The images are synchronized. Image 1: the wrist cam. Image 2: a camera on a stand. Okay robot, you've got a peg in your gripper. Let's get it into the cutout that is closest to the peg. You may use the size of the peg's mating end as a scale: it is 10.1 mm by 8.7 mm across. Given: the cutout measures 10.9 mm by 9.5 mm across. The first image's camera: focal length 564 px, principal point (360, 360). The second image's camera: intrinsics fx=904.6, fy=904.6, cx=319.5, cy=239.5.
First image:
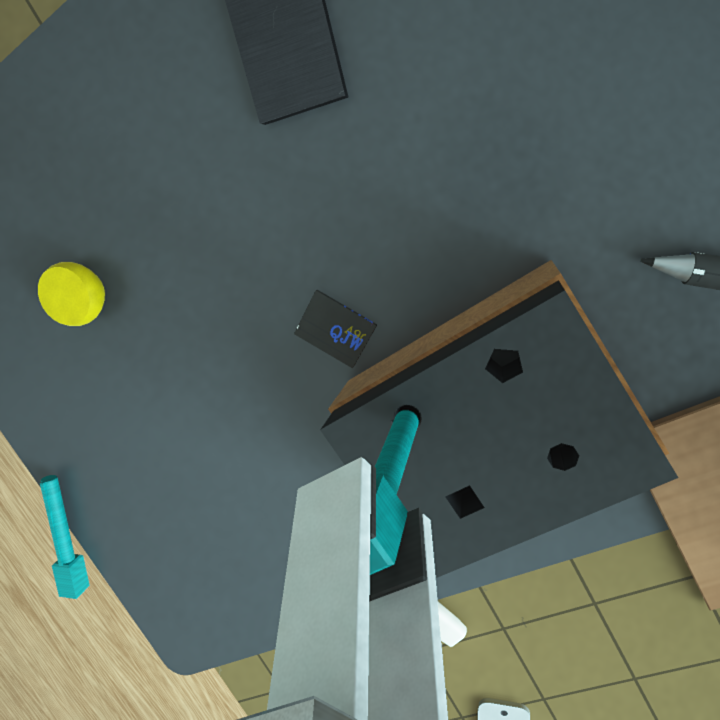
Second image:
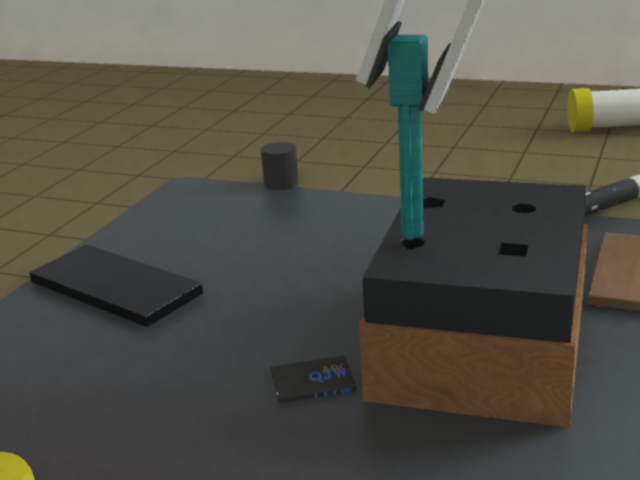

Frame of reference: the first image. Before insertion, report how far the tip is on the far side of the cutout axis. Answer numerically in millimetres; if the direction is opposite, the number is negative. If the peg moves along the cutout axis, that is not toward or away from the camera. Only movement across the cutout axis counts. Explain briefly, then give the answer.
The first image: tip at (406, 421), cutout at (407, 417)
The second image: tip at (412, 233), cutout at (412, 242)
Let g be the gap along the axis, d the offset away from the first image's camera, and s the offset to the right in the first image
s ≈ 0.1 mm
In the first image it looks 1.4 mm out along the axis: 0.42 g + 0.91 d = 1.4
In the second image it looks 3.3 mm out along the axis: 0.9 g - 0.39 d + 0.19 s = 3.3
Solving: g = 3.6 mm, d = -0.1 mm
=> -0.1

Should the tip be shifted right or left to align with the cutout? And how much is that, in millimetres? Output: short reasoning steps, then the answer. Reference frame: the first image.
Tip at (406, 421), cutout at (407, 417)
Gap along the axis ≈ 3.6 mm
Pushed straight in, it lands at (408, 417)
Its miss has a component of 0.3 px right
Scale that way ≈ 2.75 px/mm
Offset = 0.3 / 2.75 = 0.1 mm
=> 0.1 mm left

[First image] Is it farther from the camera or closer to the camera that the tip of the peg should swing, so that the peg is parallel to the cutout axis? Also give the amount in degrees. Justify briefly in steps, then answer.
Tip at (406, 421)
50 mm back along its center line: (380, 493)
If it were straight, that would be at (380, 493)
The difference has a component of 0.2 px closer to the camera
At about 3.09 px/mm, that's 0.2 / 3.09 = 0.1 mm
Its rear end leans asin(0.1 / 50) = 0° that way
=> 0°
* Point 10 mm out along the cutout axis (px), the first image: (403, 428)
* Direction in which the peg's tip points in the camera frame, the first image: [0.22, -0.30, 0.93]
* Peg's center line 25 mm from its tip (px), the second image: (411, 175)
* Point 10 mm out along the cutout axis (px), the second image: (412, 219)
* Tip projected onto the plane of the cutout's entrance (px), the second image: (412, 242)

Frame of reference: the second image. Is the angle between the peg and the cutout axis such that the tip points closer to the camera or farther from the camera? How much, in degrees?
0°

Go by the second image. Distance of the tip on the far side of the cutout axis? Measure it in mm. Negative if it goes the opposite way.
0.1
